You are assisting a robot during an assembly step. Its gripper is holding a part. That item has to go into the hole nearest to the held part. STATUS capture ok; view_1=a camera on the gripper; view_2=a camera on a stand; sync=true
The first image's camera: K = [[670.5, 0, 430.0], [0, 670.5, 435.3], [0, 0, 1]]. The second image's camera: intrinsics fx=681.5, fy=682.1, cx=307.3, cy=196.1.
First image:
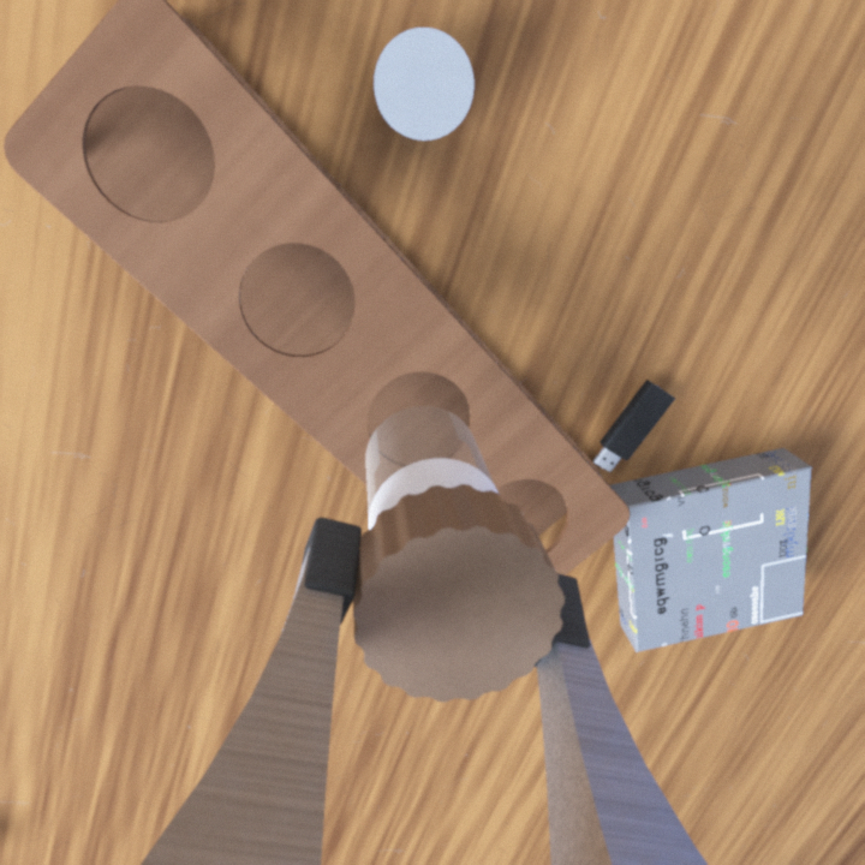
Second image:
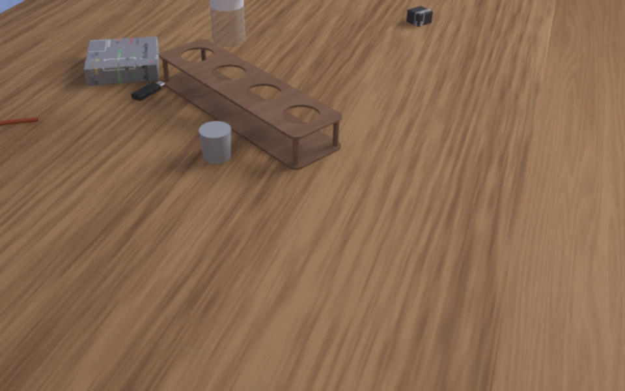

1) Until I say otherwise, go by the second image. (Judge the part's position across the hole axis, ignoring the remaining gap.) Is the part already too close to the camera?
Yes

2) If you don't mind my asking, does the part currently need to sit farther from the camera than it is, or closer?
farther

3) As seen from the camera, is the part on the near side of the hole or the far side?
near

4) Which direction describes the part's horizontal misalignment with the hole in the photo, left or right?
Right

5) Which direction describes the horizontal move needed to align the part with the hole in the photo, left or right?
Left
